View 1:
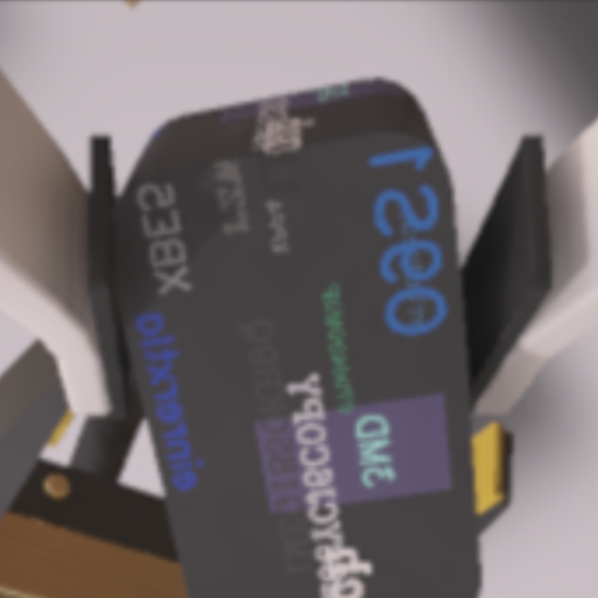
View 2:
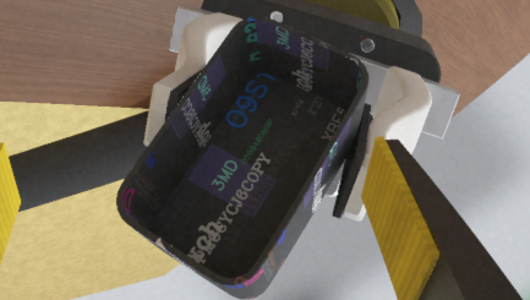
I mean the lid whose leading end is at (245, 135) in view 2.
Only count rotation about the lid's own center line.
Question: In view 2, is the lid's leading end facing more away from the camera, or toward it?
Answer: toward
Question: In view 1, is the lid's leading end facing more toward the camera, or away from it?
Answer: away
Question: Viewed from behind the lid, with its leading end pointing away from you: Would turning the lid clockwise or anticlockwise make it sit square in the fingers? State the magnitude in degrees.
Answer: clockwise, 11 degrees
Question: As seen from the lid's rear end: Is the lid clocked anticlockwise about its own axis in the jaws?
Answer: yes
